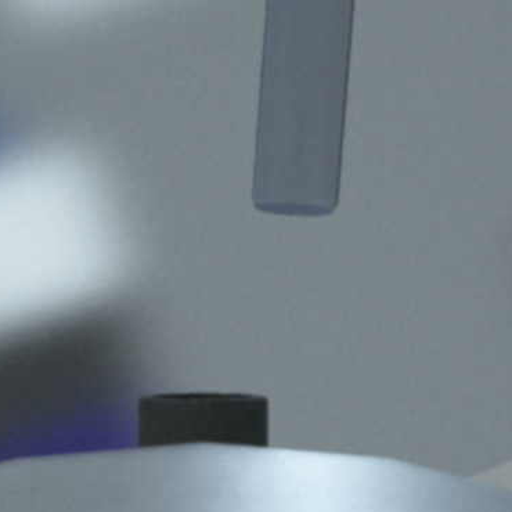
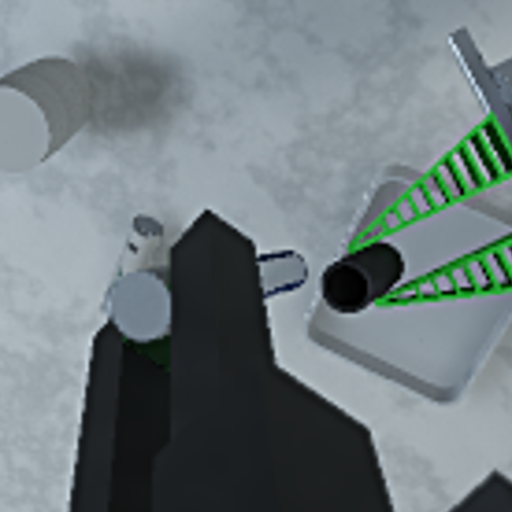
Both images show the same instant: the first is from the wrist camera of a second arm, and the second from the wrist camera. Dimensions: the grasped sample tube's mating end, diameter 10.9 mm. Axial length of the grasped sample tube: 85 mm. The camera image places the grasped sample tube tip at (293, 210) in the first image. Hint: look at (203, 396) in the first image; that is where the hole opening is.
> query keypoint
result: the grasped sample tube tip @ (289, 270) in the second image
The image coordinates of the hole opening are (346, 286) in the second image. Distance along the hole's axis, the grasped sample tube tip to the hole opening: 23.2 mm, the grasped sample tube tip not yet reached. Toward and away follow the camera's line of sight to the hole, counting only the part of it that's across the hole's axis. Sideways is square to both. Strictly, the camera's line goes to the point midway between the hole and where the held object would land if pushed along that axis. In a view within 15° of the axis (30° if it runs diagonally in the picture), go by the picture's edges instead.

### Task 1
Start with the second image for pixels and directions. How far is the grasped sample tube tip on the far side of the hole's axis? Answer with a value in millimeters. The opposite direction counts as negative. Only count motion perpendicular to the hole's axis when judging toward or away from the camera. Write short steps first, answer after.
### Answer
The second image: tip at (289, 270), hole at (346, 286)
The first image: tip at (293, 210), hole at (203, 396)
Let g be the gap along the axis, d the offset away from the second image's camera, and s the offset downward in the second image
s ≈ -11.8 mm
In the second image it looks 10.2 mm out along the axis: 0.31 g + 0.95 d + 0.06 s = 10.2
In the first image it looks 23.5 mm out along the axis: 1.0 g + 0.06 d = 23.5
Solving: g = 23.3 mm, d = 3.9 mm
So: 3.9
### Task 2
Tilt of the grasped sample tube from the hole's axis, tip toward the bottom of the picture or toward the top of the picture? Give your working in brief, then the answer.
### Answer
Tip at (289, 270)
50 mm back along its center line: (215, 287)
If it were straight, that would be at (219, 304)
The difference has a component of 16.3 px toward the top of the picture
At about 4.5 px/mm, that's 16.3 / 4.5 = 3.6 mm
Its rear end leans asin(3.6 / 50) = 4° that way, so its tip points toward the bottom of the picture
So: down
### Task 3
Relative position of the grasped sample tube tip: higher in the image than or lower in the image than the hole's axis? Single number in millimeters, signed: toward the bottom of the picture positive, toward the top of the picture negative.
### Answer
-11.8
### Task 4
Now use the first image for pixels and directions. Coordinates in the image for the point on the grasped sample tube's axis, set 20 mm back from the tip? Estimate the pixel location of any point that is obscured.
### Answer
(306, 49)
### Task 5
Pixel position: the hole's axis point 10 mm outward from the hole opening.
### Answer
(203, 313)
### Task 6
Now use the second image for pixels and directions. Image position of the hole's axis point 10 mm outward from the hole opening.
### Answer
(337, 292)
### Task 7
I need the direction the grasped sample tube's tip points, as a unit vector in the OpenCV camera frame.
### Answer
[0.44, 0.03, 0.90]
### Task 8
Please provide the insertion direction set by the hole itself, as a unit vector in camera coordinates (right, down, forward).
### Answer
[0.42, -0.04, 0.91]
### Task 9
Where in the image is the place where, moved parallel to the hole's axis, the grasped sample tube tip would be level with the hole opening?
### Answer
(314, 257)
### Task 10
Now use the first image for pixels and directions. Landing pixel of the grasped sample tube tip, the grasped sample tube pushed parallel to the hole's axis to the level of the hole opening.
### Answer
(293, 393)
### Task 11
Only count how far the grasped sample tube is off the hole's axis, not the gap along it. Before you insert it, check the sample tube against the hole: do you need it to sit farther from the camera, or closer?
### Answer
Closer
